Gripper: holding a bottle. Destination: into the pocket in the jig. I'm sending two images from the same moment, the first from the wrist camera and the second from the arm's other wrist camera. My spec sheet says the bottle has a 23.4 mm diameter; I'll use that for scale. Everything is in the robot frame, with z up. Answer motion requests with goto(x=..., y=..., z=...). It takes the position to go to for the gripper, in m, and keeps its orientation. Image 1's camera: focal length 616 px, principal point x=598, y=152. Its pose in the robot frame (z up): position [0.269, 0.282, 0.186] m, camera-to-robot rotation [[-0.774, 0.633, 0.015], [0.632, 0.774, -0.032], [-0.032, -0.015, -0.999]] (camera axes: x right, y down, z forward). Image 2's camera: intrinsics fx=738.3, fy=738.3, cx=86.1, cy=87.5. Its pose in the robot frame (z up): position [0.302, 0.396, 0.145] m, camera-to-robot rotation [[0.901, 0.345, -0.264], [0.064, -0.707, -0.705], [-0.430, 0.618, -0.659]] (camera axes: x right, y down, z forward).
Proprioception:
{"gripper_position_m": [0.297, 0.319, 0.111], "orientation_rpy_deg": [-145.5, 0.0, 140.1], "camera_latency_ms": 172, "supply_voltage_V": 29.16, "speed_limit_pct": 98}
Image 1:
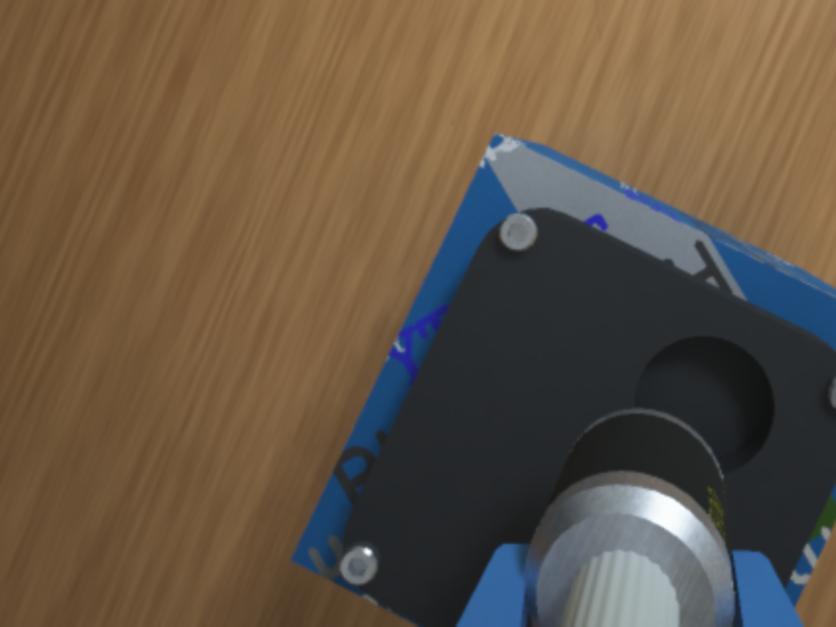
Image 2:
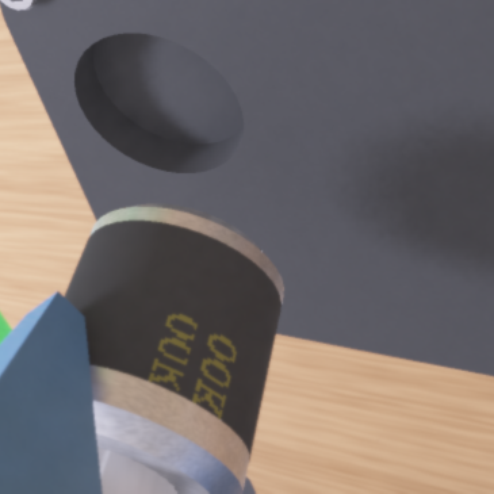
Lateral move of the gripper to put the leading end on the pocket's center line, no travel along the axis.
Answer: goto(x=0.285, y=0.323, z=0.111)
